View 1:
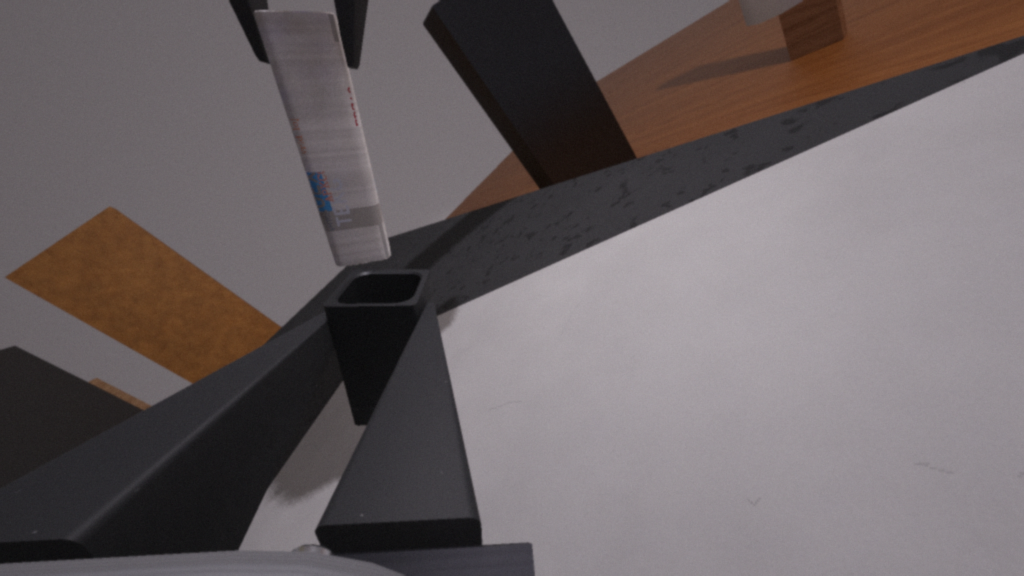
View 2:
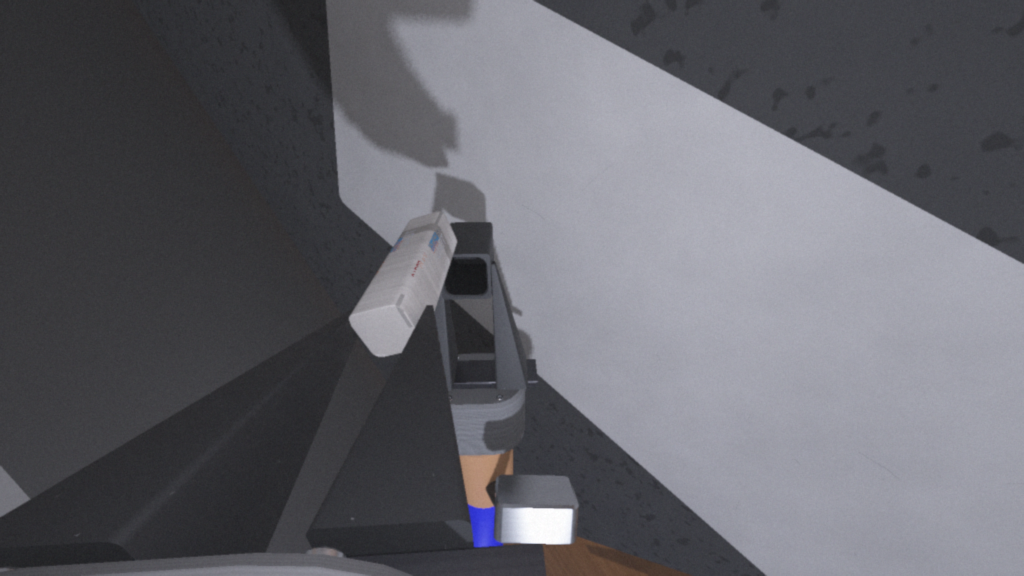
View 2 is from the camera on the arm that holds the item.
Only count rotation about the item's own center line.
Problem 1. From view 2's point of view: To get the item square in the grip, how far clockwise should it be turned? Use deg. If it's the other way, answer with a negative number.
+17.2

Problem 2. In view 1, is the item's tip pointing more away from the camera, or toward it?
away
